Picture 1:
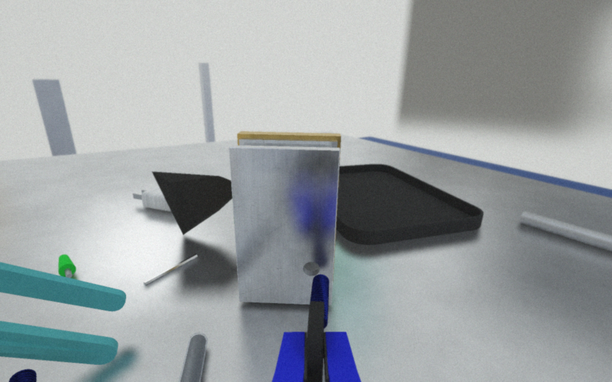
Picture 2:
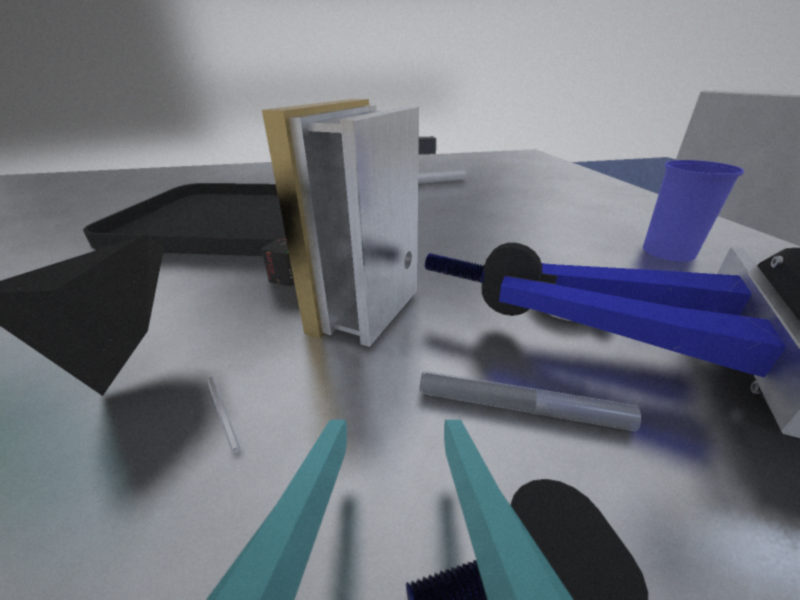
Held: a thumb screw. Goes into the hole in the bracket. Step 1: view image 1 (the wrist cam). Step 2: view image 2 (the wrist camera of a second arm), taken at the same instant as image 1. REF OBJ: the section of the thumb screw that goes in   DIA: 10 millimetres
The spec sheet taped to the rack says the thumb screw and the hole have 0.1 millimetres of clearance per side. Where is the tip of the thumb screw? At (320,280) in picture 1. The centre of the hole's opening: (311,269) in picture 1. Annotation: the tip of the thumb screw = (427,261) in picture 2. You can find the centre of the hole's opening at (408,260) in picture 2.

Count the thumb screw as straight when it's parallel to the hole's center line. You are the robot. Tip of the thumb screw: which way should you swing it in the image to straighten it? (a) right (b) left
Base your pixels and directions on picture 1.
b

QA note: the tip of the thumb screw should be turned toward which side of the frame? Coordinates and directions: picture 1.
Left

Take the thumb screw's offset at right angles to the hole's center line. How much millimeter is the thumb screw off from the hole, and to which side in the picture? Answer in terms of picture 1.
5.8 mm to the right

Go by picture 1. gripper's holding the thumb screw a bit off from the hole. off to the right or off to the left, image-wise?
to the right

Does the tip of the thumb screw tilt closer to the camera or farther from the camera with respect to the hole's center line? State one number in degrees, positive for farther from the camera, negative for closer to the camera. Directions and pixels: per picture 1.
-1

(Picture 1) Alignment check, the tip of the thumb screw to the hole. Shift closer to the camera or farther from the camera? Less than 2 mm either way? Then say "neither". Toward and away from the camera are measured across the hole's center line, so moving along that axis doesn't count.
neither

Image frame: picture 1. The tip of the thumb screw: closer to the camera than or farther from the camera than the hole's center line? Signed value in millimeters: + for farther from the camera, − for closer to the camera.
1.5
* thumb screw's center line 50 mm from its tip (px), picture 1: (315,351)
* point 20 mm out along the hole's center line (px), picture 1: (310,289)
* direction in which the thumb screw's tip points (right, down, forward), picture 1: [0.09, -0.35, 0.93]
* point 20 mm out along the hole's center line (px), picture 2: (442,266)
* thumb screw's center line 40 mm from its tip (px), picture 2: (498,277)
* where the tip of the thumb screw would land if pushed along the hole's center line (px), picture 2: (412,258)
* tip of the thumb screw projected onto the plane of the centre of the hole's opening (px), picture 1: (320,271)
